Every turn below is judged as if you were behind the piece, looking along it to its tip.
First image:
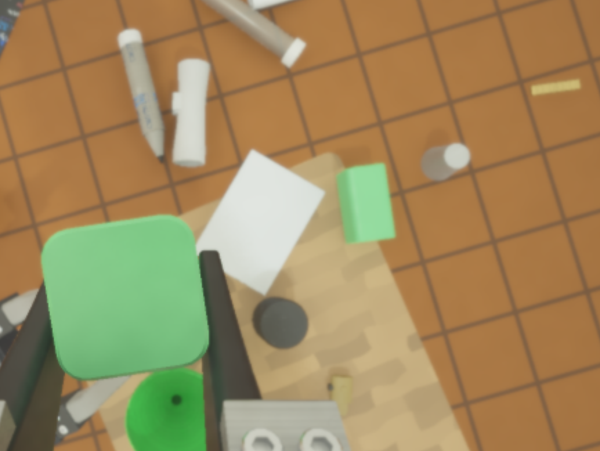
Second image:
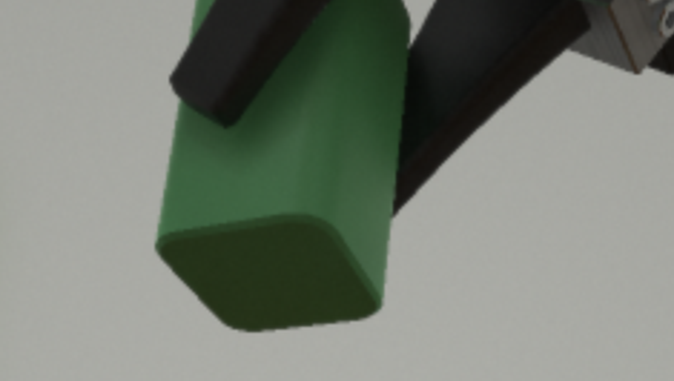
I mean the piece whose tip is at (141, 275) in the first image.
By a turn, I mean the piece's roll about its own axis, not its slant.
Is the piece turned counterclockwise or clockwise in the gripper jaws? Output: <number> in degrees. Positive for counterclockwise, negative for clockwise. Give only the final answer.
9

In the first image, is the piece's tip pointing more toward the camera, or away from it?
Away
